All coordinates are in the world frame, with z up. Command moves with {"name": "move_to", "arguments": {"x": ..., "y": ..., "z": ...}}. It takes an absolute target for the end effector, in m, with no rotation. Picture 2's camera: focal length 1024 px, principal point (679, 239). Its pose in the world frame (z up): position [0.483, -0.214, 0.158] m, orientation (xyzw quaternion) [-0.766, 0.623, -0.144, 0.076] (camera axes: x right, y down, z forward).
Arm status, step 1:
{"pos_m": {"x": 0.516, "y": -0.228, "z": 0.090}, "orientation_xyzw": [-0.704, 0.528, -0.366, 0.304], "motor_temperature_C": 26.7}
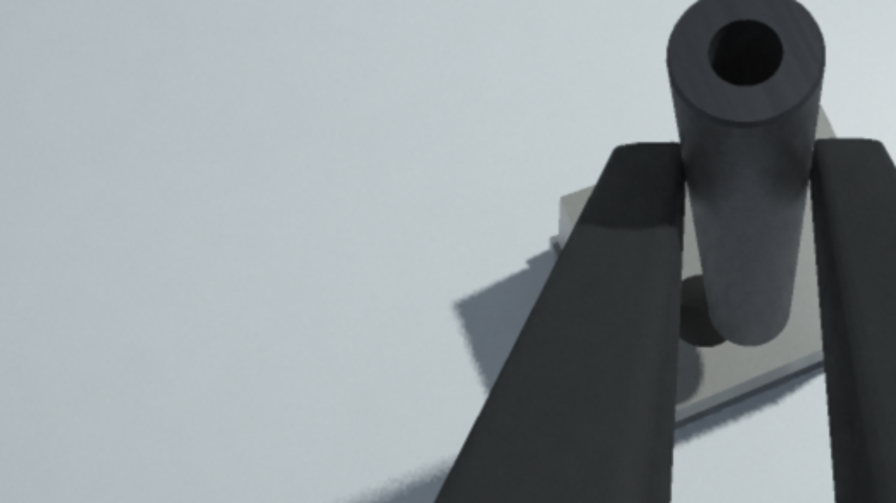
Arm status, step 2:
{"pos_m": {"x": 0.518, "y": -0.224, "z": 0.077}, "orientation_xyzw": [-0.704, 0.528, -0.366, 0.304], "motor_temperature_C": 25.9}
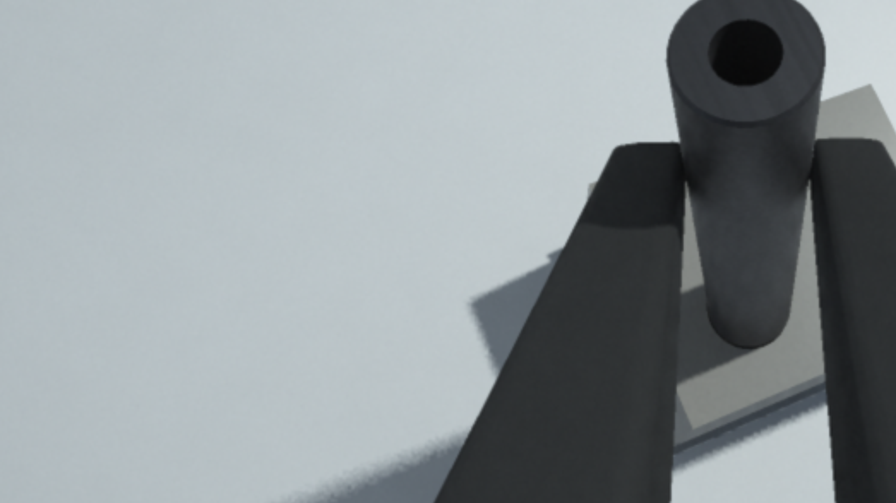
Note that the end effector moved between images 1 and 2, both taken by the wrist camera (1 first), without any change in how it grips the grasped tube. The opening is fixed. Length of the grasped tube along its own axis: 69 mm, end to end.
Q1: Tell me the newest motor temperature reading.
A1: 25.9 C
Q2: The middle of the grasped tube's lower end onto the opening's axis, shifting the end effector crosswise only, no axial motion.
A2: {"name": "move_to", "arguments": {"x": 0.518, "y": -0.224, "z": 0.077}}
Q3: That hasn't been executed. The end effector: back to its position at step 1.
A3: {"name": "move_to", "arguments": {"x": 0.516, "y": -0.228, "z": 0.090}}
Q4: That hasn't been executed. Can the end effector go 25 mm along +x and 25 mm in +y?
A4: {"name": "move_to", "arguments": {"x": 0.543, "y": -0.199, "z": 0.077}}
